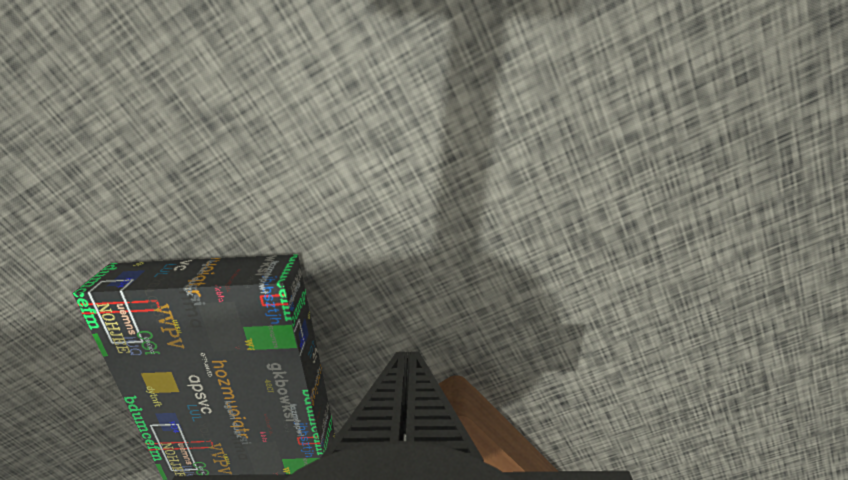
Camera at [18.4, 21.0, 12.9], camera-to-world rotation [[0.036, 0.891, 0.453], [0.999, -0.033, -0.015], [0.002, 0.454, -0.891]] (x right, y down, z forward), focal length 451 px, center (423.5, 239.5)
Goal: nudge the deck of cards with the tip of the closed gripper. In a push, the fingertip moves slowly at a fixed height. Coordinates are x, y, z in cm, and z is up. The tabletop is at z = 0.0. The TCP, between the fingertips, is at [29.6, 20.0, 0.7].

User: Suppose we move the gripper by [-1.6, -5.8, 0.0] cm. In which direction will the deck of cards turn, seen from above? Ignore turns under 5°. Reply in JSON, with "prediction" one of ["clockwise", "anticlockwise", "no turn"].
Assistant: {"prediction": "anticlockwise"}

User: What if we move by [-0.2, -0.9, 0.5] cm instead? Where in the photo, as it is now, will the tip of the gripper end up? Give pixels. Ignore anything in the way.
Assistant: [381, 373]

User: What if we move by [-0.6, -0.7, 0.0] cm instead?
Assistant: [386, 354]
